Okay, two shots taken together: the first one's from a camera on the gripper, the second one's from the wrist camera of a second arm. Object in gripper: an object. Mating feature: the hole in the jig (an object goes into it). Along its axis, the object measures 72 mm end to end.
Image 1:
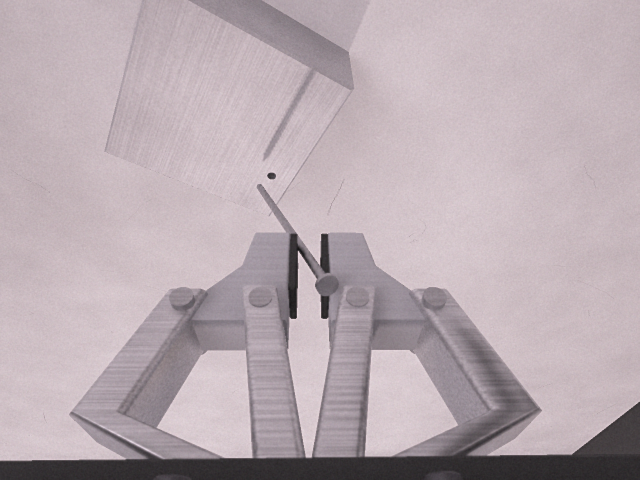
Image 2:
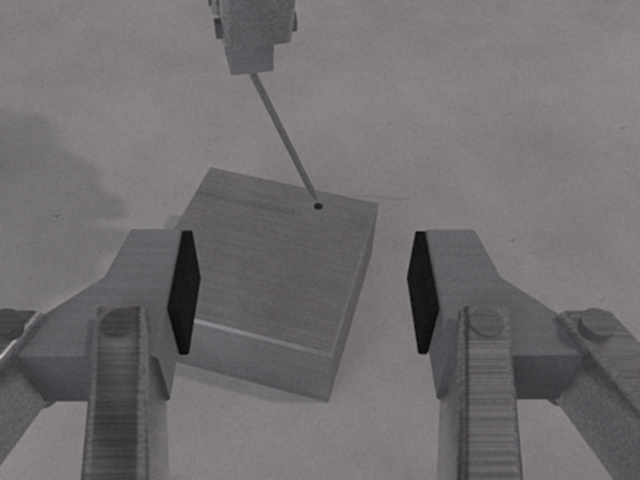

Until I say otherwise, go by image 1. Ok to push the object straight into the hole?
Not yet. Tilt the object's rear end 14 degrees left and 24 degrees away from the camera, pivoting on its tip. Shift the object 4.4 mm right and 1.1 mm away from the camera. Then slide it straight in.
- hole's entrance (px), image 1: [271, 175]
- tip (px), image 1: [257, 184]
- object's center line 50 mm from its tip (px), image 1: [297, 241]
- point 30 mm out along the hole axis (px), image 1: [265, 234]
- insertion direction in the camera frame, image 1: [-0.02, -0.72, 0.70]
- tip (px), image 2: [316, 200]
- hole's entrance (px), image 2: [318, 206]
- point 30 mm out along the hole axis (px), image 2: [320, 136]
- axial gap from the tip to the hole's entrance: 7.2 mm
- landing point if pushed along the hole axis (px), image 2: [315, 215]
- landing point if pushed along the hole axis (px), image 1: [259, 171]
